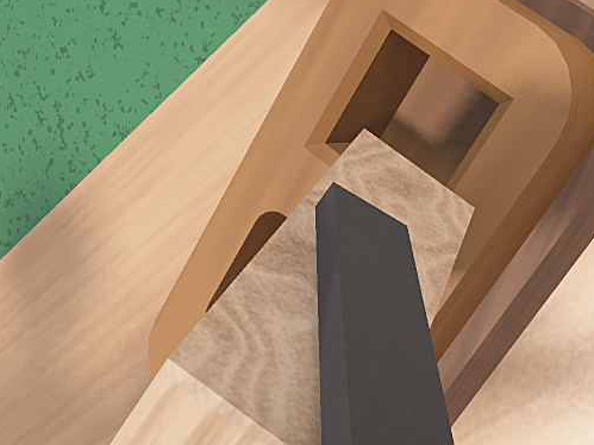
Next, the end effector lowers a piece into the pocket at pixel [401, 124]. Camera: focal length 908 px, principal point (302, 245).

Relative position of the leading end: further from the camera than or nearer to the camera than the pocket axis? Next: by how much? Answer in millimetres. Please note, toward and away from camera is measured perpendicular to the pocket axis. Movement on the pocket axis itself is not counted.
2.0 mm nearer
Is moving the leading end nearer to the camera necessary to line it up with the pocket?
no
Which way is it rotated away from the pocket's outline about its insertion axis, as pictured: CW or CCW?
CW
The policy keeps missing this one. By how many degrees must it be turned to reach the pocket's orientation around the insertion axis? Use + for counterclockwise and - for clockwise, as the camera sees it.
5°
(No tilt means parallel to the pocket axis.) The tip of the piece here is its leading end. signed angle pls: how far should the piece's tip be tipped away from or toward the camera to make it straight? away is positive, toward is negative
-12°
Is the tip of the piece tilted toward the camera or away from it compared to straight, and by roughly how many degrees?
Away from the camera, 12°
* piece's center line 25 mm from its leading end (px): (336, 293)
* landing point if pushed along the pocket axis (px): (419, 208)
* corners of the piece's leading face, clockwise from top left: (367, 135), (465, 206), (398, 289), (306, 222)
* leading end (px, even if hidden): (383, 214)
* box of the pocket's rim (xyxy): [318, 27, 495, 220]
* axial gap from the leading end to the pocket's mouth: 12.4 mm
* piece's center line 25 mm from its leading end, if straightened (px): (289, 231)
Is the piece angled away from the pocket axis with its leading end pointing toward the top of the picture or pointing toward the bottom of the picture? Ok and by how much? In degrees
17° up
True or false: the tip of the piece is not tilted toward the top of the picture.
False
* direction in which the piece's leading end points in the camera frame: [0.30, -0.39, 0.87]
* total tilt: 21°
